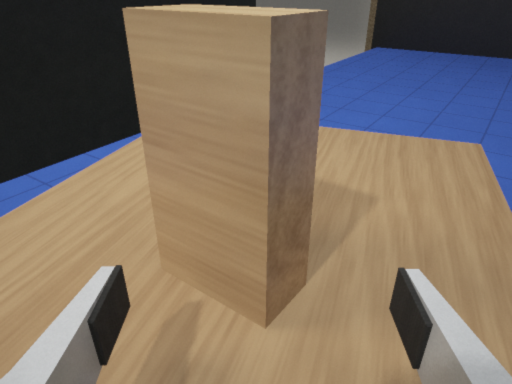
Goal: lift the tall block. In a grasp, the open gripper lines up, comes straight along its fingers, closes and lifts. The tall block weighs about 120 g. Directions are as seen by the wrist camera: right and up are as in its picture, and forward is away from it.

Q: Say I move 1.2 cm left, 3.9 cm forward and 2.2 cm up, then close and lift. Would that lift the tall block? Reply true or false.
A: true
